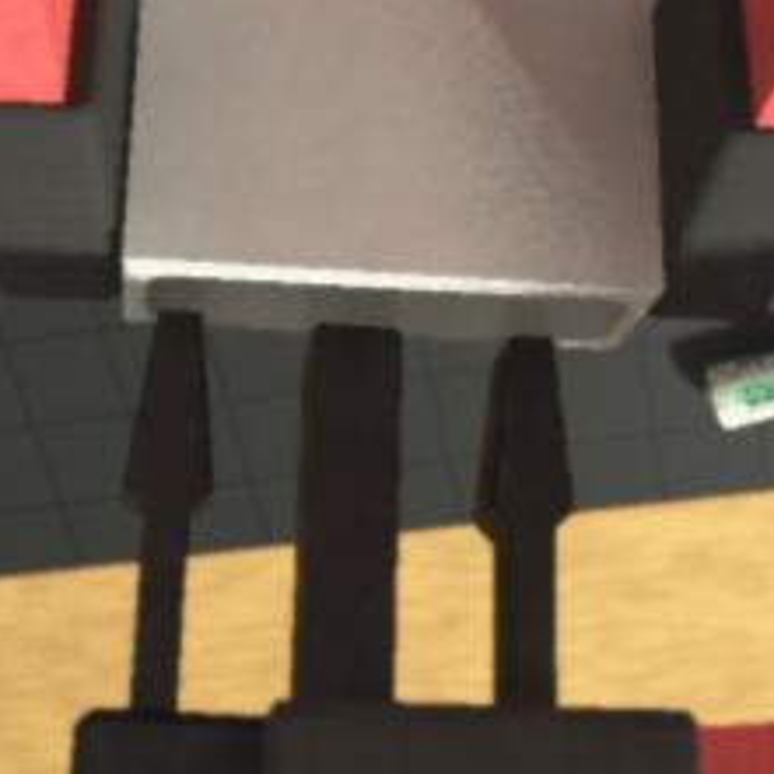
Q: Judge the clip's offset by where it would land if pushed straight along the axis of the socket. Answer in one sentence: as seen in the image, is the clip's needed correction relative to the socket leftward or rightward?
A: Its needed correction is rightward.

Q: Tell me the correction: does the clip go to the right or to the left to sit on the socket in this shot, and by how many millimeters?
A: To the right, 2 millimeters

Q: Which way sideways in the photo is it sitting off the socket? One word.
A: left

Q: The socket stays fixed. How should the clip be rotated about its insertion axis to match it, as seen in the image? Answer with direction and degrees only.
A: counterclockwise 2 degrees

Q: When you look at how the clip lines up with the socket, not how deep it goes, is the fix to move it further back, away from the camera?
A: No

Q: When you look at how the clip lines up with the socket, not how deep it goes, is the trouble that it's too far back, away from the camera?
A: Yes

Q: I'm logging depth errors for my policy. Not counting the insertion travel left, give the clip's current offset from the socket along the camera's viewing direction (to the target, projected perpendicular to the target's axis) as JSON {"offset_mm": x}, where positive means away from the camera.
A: {"offset_mm": 6}
